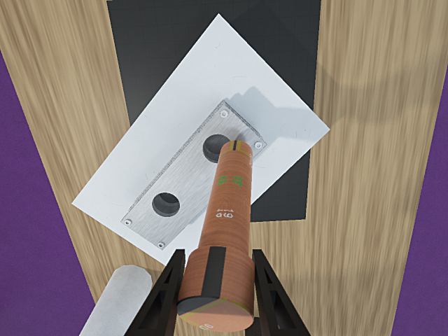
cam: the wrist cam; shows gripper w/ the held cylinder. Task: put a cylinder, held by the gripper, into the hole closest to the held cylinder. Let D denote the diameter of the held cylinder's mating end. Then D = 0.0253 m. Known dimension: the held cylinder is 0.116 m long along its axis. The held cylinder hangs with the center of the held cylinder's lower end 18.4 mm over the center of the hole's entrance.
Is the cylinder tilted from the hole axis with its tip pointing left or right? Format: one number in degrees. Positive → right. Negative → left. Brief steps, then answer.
Tip at (236, 154)
50 mm back along its center line: (230, 199)
If it were straight, that would be at (241, 179)
The difference has a component of 12.6 px left
At about 1.67 px/mm, that's 12.6 / 1.67 = 7.5 mm
Its tail end leans asin(7.5 / 50) = 9° that way, so its tip points right
So: 9
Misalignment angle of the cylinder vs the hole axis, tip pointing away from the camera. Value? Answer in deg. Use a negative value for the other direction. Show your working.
Tip at (236, 154)
50 mm back along its center line: (230, 199)
If it were straight, that would be at (241, 179)
The difference has a component of 20.8 px away from the camera
At about 1.51 px/mm, that's 20.8 / 1.51 = 13.8 mm
Its tail end leans asin(13.8 / 50) = 16° that way, so its tip points toward the camera
So: -16
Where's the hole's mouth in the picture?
(217, 149)
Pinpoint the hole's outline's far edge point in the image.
(218, 163)
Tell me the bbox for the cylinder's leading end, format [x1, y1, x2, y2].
[220, 140, 252, 167]
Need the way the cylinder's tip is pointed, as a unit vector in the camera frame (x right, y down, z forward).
[0.12, -0.60, 0.79]
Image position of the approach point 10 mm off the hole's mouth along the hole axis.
(217, 152)
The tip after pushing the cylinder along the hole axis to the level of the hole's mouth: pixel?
(235, 147)
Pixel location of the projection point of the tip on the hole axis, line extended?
(217, 155)
